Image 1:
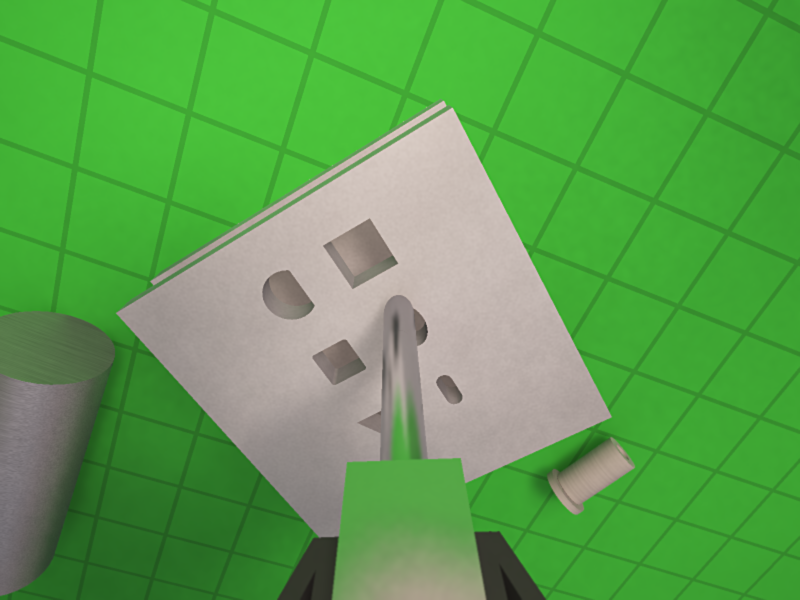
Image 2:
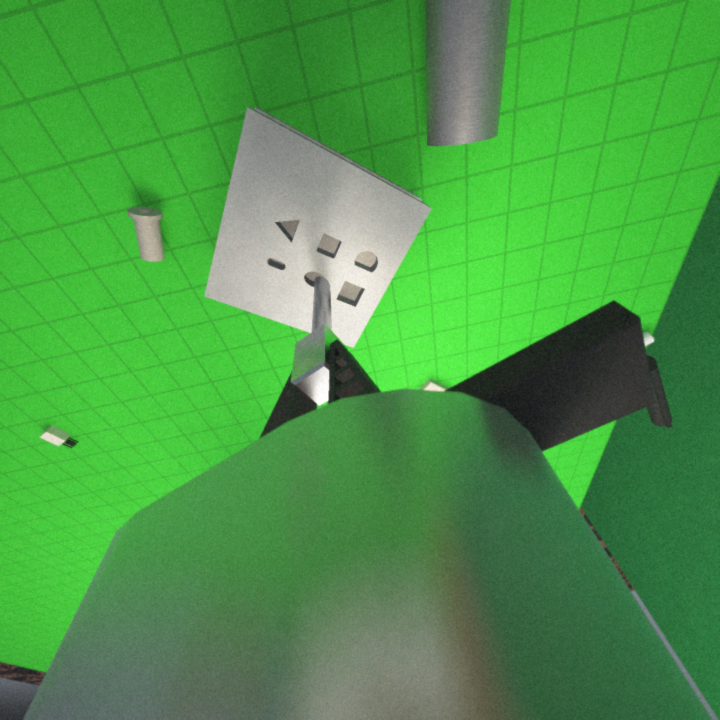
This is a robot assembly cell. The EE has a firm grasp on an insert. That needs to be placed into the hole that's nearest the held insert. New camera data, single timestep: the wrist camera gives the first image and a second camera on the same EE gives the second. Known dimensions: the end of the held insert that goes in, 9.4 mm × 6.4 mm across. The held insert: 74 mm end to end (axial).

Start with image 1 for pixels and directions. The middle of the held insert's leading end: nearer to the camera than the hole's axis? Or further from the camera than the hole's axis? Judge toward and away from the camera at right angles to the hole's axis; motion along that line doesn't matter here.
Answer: Nearer

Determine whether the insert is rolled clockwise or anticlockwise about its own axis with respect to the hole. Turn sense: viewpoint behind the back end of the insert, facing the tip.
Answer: Clockwise

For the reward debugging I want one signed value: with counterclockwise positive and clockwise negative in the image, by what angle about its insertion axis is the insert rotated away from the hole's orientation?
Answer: -29°

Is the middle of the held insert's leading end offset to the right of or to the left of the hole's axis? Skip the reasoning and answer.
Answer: Left

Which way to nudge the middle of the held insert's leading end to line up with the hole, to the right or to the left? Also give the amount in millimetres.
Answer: Right, 2 mm

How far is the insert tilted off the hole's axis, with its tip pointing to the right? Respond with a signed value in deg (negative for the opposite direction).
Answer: 0
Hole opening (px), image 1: (407, 326)
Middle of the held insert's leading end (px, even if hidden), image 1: (398, 314)
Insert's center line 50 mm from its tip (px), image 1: (405, 491)
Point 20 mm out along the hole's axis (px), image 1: (411, 377)
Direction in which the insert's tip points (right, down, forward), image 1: [-0.02, -0.41, 0.91]
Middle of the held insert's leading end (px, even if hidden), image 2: (322, 284)
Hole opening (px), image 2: (314, 279)
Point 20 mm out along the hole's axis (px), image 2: (313, 298)
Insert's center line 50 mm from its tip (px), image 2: (322, 342)
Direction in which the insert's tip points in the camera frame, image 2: [-0.09, -0.61, 0.79]
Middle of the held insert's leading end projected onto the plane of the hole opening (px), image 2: (322, 283)
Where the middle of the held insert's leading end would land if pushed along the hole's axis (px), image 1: (398, 311)

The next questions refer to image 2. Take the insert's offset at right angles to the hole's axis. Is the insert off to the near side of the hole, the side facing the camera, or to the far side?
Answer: far
